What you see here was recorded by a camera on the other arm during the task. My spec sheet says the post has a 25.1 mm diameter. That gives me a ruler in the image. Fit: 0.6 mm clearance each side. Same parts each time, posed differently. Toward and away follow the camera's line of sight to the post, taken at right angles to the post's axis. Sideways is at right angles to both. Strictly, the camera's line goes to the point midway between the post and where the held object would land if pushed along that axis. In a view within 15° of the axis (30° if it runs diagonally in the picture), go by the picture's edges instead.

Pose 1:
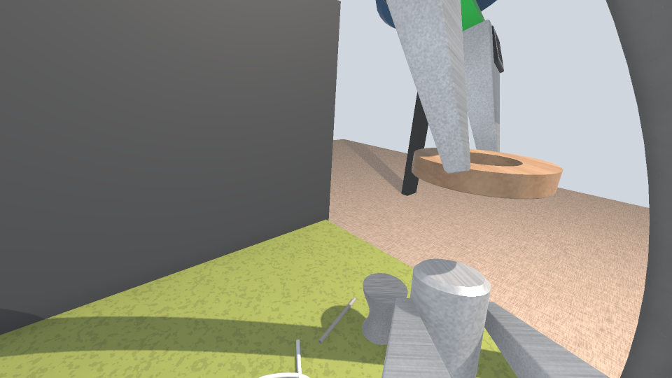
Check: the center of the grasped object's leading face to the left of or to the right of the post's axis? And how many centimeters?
right, 0.38 cm
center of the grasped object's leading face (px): (476, 177)

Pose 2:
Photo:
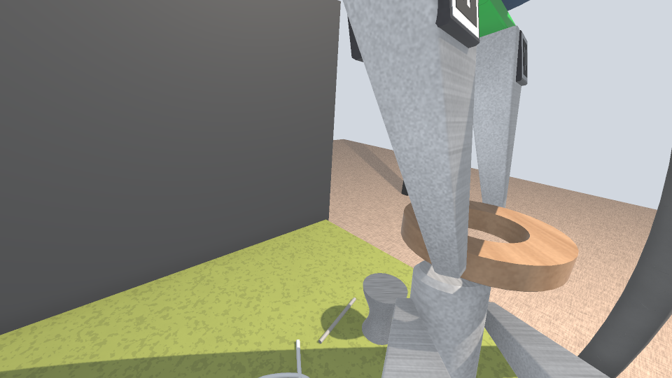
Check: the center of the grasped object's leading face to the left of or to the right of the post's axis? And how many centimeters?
right, 0.59 cm
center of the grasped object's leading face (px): (474, 244)

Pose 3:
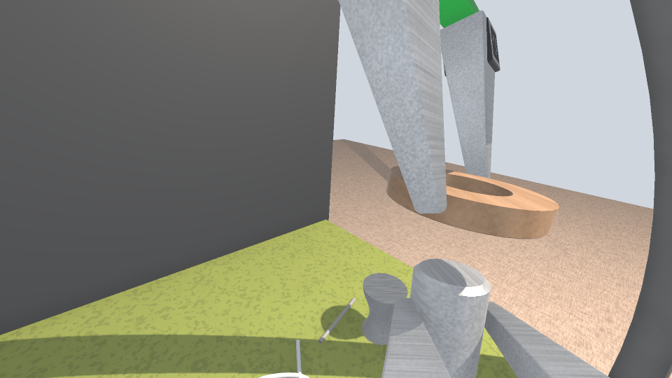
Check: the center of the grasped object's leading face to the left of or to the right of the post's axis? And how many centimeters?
left, 0.04 cm
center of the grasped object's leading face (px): (458, 205)

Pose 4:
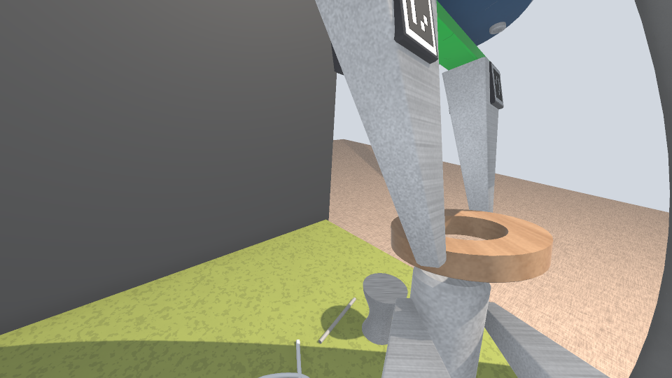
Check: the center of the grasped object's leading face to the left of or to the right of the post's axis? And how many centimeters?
right, 0.22 cm
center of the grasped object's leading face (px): (461, 247)

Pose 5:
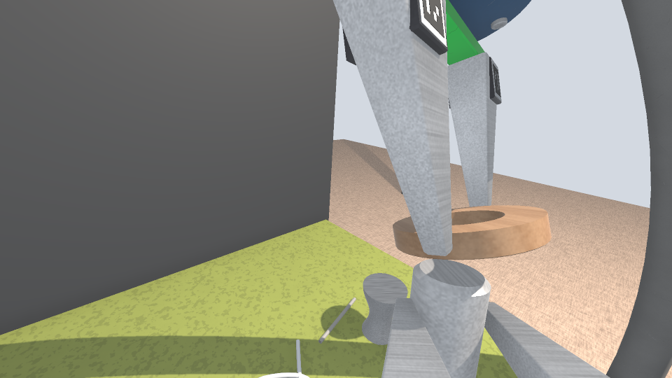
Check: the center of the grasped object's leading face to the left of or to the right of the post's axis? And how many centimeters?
right, 0.28 cm
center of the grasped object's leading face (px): (464, 238)

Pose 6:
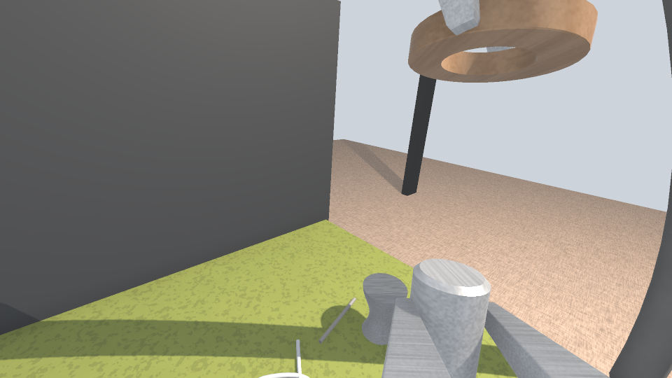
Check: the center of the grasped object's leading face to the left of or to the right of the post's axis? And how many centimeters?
right, 0.16 cm
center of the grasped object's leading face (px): (485, 62)

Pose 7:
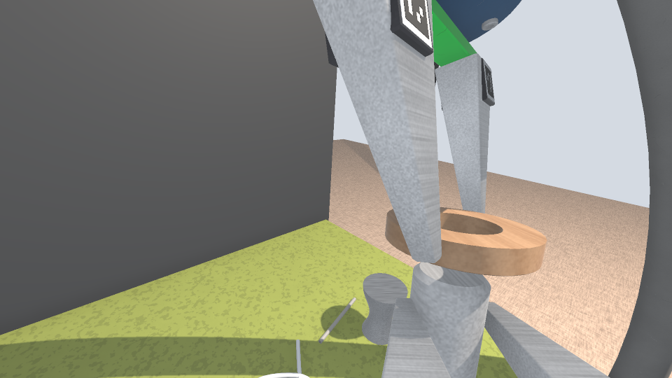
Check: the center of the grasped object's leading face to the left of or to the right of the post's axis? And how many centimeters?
0.00 cm
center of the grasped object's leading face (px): (454, 243)

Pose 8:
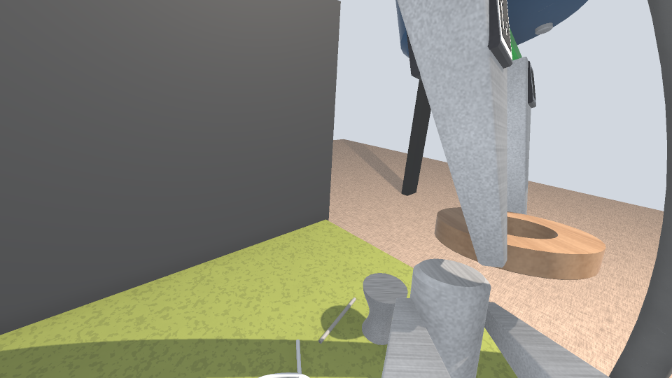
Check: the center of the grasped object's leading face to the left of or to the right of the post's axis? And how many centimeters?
right, 1.52 cm
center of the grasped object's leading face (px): (505, 245)
